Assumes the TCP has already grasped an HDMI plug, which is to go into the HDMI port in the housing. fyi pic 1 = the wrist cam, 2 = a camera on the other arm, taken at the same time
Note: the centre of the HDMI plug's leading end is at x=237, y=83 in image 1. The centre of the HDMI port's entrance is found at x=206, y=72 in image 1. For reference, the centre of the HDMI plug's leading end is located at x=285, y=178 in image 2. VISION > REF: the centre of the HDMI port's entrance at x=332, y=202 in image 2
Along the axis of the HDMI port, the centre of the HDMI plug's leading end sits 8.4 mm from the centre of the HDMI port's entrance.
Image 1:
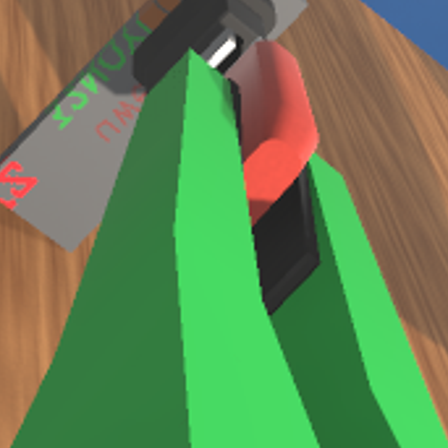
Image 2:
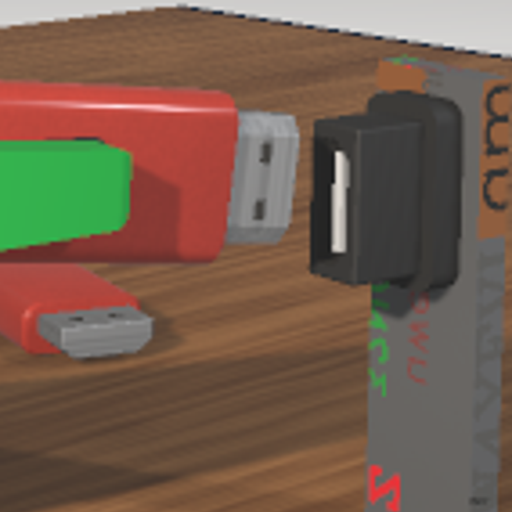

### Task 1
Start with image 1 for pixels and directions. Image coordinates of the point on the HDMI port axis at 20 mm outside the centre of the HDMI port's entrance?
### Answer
x=212, y=133

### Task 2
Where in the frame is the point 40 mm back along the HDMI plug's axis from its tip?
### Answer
x=247, y=170

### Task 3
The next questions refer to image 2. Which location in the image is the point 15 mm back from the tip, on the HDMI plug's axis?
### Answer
x=167, y=175

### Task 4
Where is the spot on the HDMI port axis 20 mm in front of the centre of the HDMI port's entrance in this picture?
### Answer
x=190, y=225

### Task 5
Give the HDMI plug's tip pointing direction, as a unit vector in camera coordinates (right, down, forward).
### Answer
[0.81, 0.12, 0.58]

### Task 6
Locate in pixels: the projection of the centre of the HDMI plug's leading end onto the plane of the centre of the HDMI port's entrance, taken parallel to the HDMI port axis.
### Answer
x=342, y=169

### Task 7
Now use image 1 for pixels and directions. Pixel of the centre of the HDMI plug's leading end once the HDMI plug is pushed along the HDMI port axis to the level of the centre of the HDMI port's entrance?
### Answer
x=233, y=59

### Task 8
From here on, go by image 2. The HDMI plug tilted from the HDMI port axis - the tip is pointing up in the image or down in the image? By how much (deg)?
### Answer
Down, 8 degrees

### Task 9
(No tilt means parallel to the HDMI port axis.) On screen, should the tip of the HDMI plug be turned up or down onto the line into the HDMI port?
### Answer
up

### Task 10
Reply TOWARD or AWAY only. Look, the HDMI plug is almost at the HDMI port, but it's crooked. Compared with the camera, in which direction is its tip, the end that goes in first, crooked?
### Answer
TOWARD

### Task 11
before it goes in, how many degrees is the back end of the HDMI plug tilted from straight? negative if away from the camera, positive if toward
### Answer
-6°

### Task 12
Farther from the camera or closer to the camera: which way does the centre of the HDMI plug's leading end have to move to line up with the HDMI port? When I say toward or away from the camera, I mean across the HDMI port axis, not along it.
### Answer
Farther

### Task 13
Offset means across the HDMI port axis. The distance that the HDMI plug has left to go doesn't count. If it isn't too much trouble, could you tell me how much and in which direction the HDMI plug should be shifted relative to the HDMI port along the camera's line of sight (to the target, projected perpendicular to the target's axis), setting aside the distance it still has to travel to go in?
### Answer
2.6 mm away from the camera

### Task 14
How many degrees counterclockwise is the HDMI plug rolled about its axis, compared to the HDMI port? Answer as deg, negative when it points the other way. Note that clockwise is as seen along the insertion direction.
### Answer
0
